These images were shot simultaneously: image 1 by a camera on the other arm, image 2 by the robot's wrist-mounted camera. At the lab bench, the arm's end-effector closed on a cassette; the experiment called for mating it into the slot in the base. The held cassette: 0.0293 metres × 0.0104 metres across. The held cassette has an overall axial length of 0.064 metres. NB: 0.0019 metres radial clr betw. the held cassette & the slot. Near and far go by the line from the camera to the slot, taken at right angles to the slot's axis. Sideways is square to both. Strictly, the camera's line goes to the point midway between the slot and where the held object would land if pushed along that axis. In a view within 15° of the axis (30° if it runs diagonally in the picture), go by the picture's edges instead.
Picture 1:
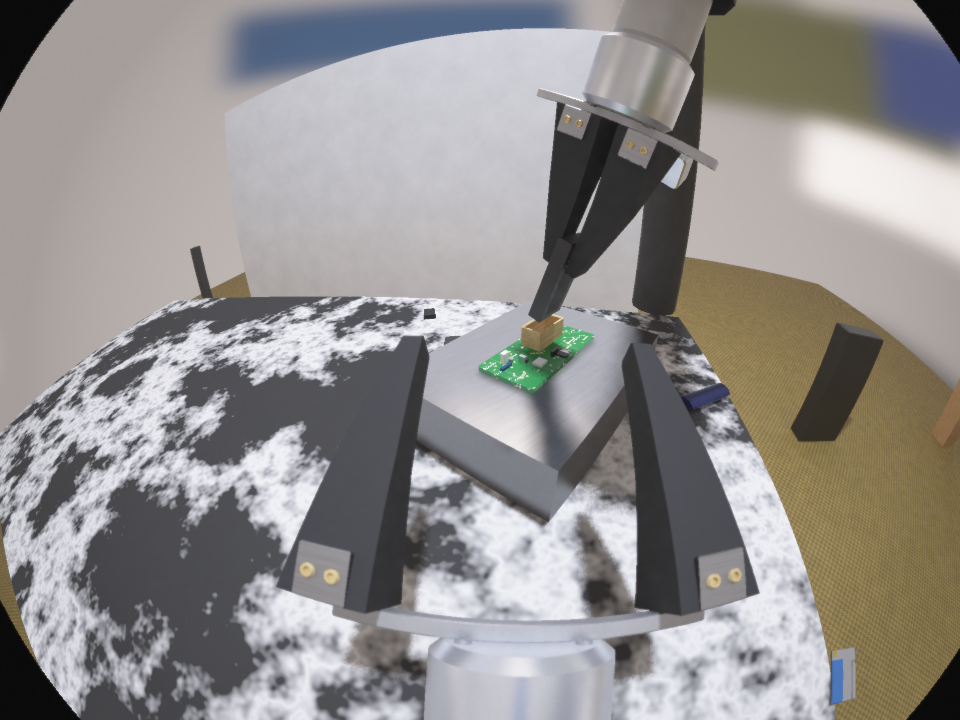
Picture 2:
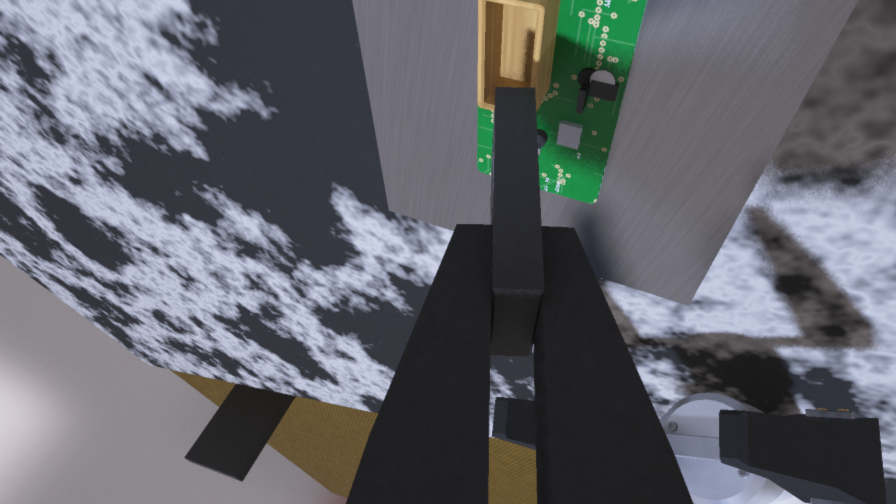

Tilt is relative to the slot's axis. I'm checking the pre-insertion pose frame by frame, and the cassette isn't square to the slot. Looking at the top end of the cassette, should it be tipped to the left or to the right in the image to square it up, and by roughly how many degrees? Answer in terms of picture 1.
To the left, about 17°
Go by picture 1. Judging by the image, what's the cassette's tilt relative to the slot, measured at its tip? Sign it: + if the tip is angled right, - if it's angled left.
-17°
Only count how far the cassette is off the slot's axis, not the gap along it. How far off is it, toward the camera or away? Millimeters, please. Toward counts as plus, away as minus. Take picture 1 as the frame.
+13 mm
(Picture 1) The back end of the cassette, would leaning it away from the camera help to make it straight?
Yes
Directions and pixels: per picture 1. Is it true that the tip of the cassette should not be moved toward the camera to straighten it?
No
